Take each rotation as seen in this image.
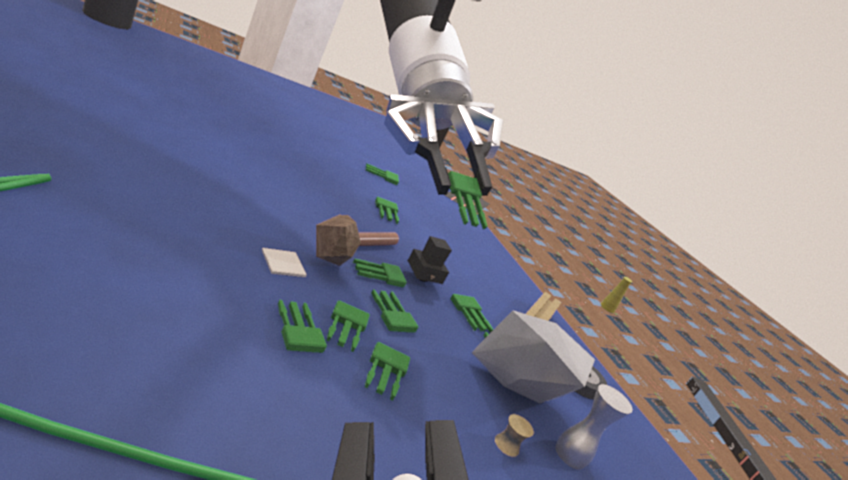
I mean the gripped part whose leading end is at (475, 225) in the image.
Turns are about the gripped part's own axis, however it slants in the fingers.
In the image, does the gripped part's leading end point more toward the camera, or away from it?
Toward

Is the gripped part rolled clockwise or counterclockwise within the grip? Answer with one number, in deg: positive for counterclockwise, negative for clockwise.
-18

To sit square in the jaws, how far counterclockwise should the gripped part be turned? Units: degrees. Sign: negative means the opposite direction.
18
